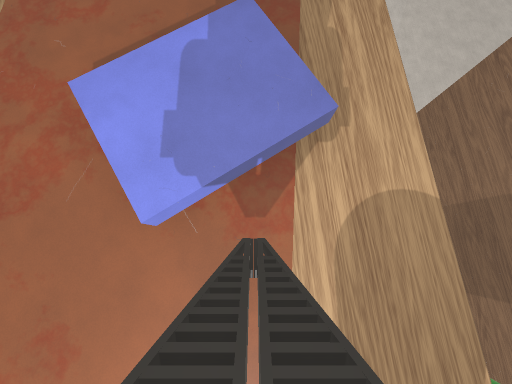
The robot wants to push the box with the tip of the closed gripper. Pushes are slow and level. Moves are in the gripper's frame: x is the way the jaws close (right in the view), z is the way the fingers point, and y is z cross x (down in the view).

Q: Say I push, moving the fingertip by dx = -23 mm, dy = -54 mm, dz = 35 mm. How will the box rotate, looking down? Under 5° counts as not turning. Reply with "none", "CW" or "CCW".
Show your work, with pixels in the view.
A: The push goes from [253, 242] to [219, 140].
In the view, it goes mostly up.
The center of mass is at [205, 103].
The push's line passes through the center of mass.
Pushing up, through the center of mass, slides it with almost no turn.
Answer: none

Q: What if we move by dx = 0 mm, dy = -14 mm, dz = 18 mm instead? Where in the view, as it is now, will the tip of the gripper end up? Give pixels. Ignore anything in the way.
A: [254, 207]
